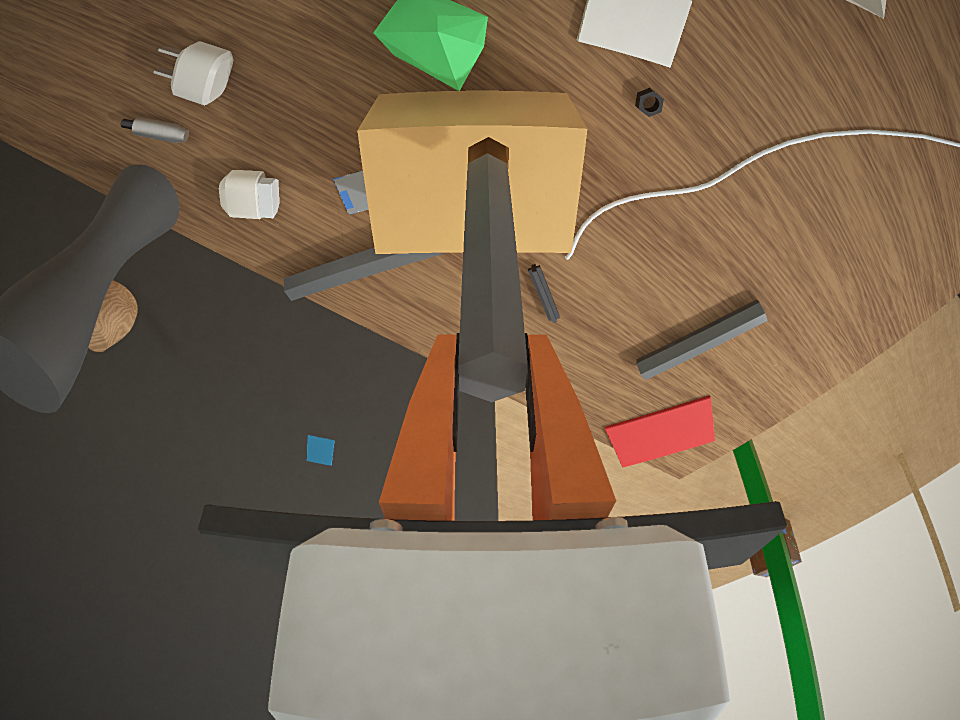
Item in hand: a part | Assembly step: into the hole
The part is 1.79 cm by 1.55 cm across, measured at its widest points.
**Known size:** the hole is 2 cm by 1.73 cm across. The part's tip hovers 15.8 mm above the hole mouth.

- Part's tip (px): (487, 173)
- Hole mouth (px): (488, 158)
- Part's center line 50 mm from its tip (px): (489, 242)
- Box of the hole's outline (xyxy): [467, 138, 509, 177]
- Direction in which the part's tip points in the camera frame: [0.00, -0.74, 0.68]
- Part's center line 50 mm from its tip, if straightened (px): (490, 242)
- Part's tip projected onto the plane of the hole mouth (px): (486, 157)
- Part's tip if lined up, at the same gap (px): (489, 173)
